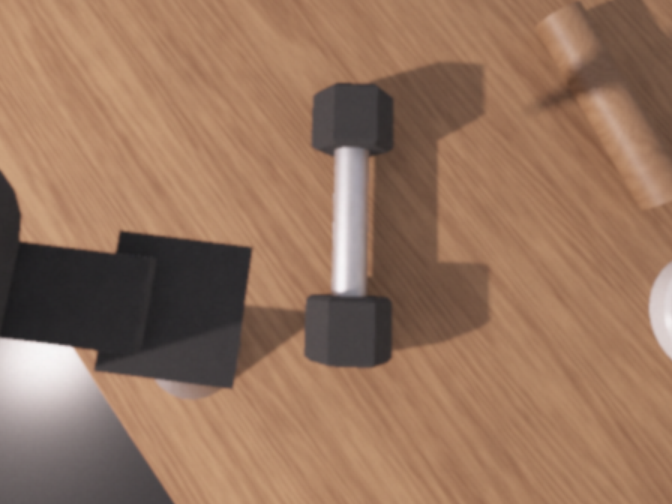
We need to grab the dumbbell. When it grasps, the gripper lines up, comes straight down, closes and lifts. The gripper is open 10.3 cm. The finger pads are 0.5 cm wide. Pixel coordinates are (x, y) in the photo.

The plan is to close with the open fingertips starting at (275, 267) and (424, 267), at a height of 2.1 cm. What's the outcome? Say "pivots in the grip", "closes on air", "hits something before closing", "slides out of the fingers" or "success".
pivots in the grip
